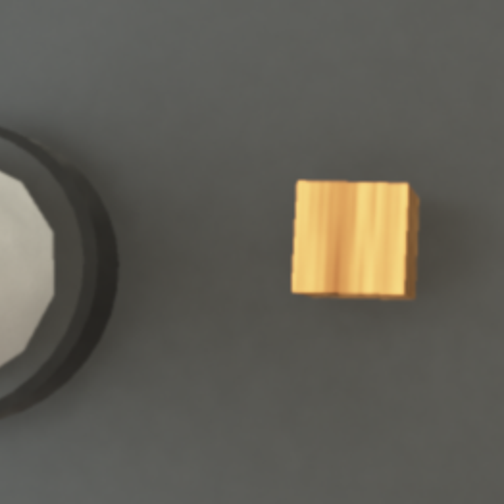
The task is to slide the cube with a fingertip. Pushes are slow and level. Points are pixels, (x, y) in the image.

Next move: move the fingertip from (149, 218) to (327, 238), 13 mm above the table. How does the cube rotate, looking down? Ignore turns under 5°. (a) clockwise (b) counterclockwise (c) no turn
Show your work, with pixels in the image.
In the image, it goes mostly right.
The center of mass is at (358, 242).
The push's line passes through the center of mass.
Pushing right, through the center of mass, slides it with almost no turn.
Answer: c
